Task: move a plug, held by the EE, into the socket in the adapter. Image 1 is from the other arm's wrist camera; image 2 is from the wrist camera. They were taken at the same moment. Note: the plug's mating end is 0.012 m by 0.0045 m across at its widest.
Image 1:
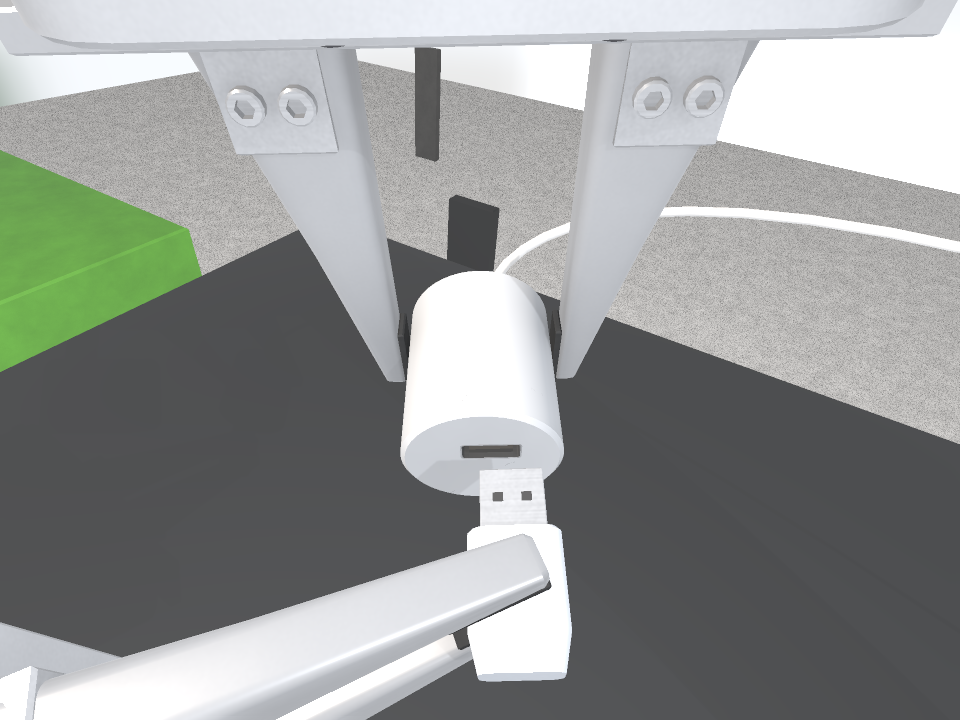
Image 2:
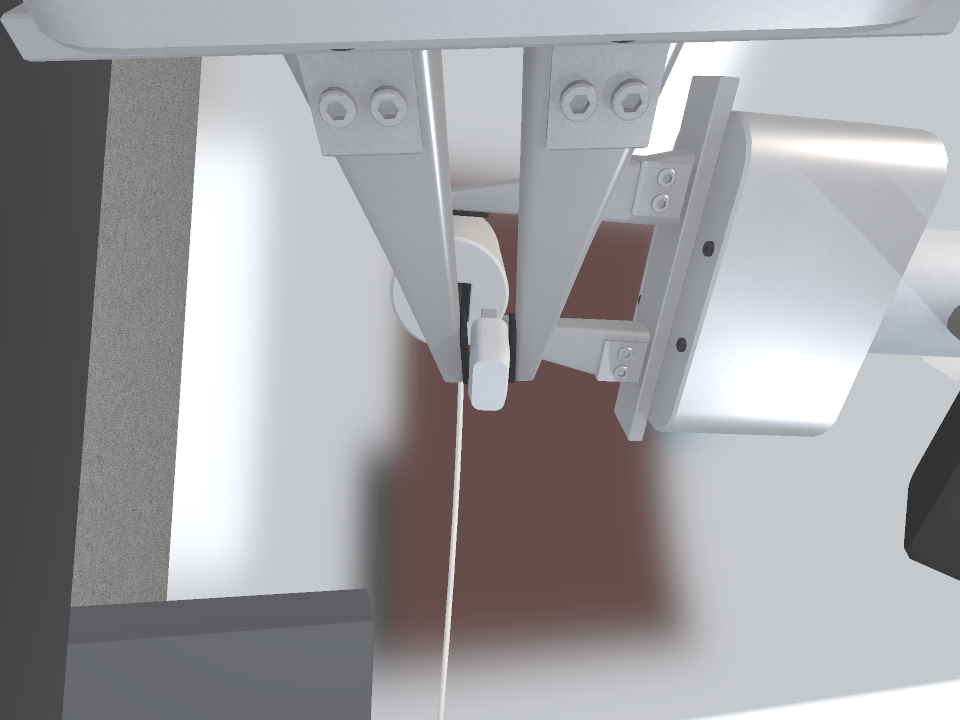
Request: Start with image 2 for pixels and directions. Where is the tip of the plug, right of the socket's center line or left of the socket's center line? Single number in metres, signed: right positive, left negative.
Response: 0.007

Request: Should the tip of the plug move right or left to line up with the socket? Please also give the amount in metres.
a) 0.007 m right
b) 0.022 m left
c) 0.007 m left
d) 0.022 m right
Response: c

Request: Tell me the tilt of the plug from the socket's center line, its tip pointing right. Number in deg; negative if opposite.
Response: 2

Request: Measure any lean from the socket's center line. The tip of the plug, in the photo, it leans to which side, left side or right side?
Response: right

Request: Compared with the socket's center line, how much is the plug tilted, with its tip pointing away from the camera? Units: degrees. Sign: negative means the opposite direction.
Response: 0

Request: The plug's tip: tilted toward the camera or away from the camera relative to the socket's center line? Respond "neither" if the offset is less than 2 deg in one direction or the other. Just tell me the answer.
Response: neither

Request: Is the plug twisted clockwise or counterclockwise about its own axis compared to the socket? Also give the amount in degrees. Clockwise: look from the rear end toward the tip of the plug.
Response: 2 deg counterclockwise

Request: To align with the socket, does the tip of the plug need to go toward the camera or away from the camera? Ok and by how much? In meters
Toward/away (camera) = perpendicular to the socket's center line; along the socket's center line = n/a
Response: 0.005 m toward
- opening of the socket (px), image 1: [491, 451]
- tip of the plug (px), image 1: [510, 473]
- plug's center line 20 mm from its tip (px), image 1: [516, 580]
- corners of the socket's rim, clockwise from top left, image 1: [461, 445], [520, 444], [519, 457], [462, 458]
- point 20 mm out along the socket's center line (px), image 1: [494, 541]
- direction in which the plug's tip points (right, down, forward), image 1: [-0.02, -0.79, 0.61]
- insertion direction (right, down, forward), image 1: [-0.02, -0.77, 0.64]
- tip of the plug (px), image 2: [487, 327]
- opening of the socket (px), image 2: [461, 302]
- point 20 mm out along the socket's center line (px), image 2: [462, 329]
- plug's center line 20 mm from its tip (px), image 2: [488, 358]
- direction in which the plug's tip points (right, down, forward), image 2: [0.00, -0.47, 0.88]
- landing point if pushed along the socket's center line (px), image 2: [486, 314]
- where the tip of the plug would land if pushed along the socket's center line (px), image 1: [508, 431]
